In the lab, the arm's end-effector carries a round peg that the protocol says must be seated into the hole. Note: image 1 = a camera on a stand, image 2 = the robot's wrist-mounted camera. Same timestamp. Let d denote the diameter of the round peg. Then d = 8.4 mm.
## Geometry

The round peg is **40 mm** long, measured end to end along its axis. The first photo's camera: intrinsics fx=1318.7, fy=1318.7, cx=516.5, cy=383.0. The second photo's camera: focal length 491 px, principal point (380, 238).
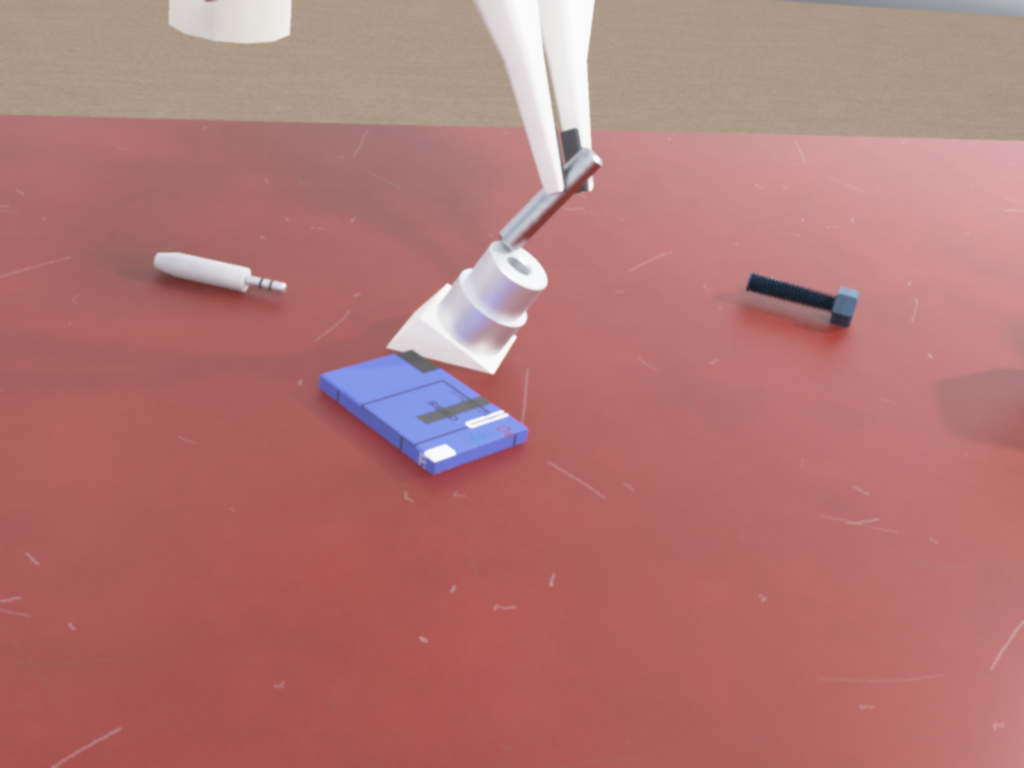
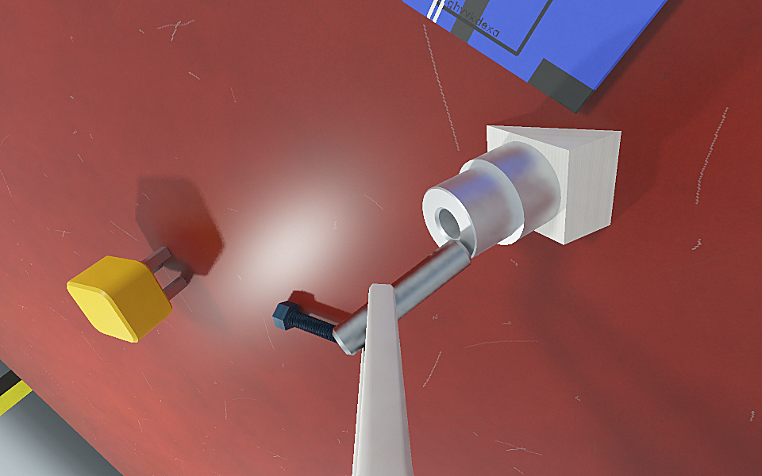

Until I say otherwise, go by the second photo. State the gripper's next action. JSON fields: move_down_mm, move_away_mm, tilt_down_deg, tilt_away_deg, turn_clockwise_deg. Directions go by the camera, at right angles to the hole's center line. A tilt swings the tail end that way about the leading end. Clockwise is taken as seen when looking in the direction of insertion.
{"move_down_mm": -7.6, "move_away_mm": 2.9, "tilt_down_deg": -8, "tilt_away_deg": -16, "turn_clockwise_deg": 0}
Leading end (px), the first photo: (506, 243)
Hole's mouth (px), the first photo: (519, 264)
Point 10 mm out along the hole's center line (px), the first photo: (537, 241)
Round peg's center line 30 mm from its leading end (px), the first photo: (573, 176)
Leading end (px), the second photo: (463, 249)
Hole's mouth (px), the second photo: (447, 225)
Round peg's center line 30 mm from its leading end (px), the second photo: (370, 320)
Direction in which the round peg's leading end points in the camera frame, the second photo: [0.80, -0.59, 0.13]
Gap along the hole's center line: 1.1 mm
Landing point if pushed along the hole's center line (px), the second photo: (466, 247)
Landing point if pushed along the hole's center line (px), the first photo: (504, 246)
